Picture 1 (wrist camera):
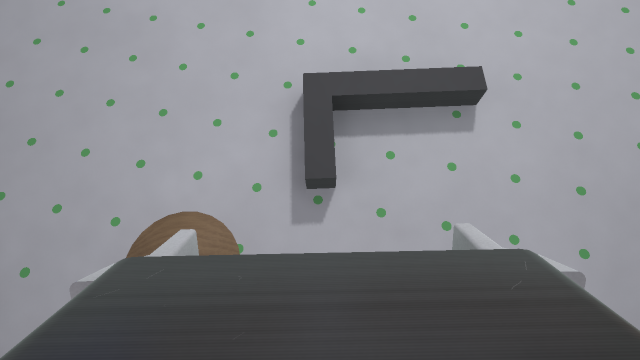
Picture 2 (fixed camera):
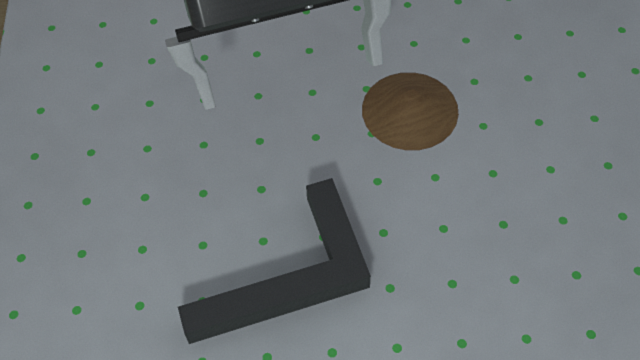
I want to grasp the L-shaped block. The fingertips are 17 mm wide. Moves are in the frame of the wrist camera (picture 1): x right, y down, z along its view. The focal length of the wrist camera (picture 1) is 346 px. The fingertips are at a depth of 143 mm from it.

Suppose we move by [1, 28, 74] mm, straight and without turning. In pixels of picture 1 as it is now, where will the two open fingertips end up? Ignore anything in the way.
[241, 270] and [409, 266]

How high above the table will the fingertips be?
-13 mm

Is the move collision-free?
No.

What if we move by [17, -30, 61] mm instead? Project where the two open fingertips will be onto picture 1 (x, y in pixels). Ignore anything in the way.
[263, 176] and [442, 172]

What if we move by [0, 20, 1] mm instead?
[199, 294] and [451, 289]

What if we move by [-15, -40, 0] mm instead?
[162, 151] and [416, 145]
